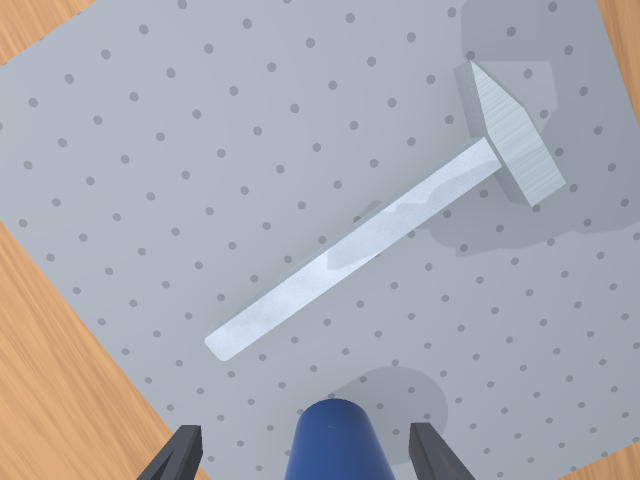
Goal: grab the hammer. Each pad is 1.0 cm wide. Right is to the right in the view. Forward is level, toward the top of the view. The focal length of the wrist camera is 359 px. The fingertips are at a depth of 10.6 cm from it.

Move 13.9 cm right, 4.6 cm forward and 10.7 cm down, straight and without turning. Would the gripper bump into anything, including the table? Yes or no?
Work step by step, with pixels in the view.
Path of the gripper's tip: (306, 438) to (552, 217)
Height above the table: 12.2 cm to 1.5 cm
Nothing is in the way.
Answer: No
